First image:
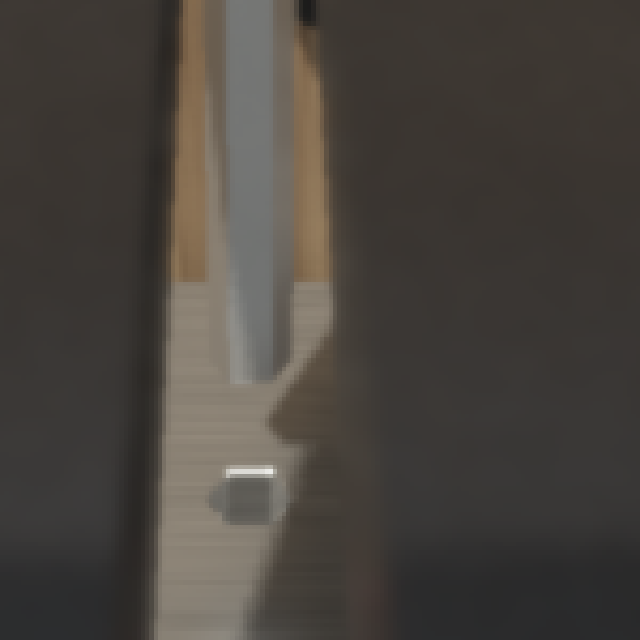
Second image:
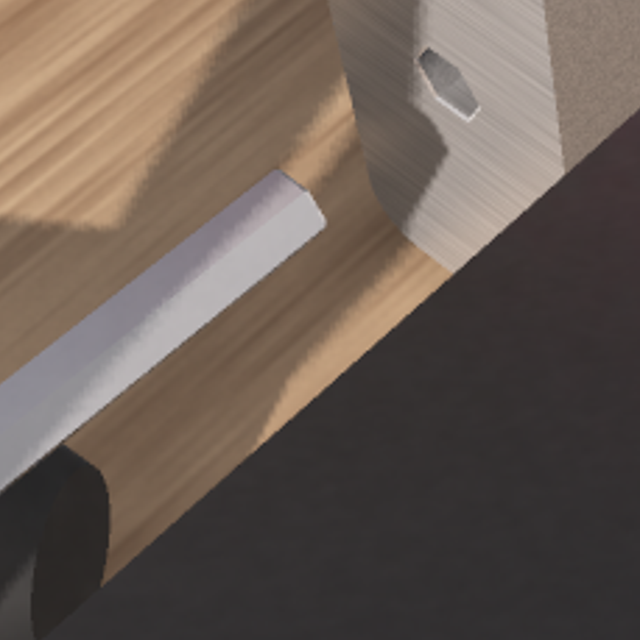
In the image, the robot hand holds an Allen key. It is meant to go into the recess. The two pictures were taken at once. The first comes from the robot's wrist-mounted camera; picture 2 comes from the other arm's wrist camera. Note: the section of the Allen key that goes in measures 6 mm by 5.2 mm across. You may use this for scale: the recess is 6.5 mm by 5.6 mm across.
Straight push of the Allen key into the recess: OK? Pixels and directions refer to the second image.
Yes. It's lined up and straight, so slide it straight in.

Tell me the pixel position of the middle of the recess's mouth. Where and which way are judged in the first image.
(250, 497)

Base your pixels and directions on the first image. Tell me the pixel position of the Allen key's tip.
(250, 363)

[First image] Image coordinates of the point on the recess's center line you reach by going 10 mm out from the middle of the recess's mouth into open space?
(249, 401)

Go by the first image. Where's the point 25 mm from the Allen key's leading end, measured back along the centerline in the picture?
(249, 75)

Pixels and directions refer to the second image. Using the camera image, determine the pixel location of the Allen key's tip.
(300, 199)

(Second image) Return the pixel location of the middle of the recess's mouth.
(446, 84)

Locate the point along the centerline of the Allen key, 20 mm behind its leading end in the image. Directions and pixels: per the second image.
(62, 389)

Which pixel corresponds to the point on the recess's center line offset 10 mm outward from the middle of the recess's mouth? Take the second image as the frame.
(341, 167)

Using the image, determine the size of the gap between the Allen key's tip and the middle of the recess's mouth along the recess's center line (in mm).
13.7 mm

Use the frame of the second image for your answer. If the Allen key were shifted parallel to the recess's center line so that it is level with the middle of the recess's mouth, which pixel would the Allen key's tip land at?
(445, 83)

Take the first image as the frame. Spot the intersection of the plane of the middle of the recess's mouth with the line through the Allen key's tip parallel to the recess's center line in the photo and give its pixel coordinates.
(251, 497)
